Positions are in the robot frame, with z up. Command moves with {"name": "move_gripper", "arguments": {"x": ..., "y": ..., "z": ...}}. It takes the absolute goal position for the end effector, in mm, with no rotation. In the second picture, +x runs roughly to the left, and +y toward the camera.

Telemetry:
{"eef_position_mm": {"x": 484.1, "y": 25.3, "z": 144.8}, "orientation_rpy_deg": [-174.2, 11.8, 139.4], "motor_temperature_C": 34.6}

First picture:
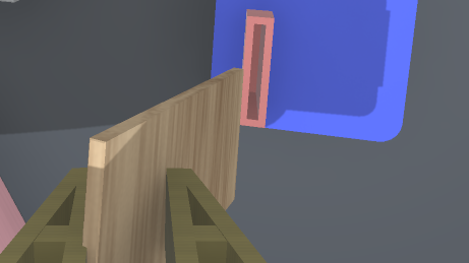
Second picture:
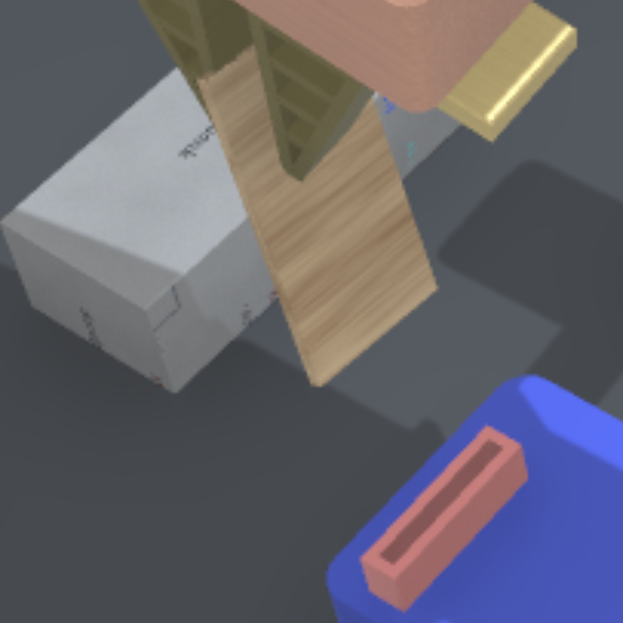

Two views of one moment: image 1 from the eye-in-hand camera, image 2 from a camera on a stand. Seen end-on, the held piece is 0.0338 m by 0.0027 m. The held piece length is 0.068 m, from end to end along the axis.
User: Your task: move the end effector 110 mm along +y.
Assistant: {"name": "move_gripper", "arguments": {"x": 484.1, "y": 135.3, "z": 144.8}}
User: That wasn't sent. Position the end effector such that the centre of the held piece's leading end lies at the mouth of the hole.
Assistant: {"name": "move_gripper", "arguments": {"x": 478.7, "y": 29.8, "z": 95.5}}
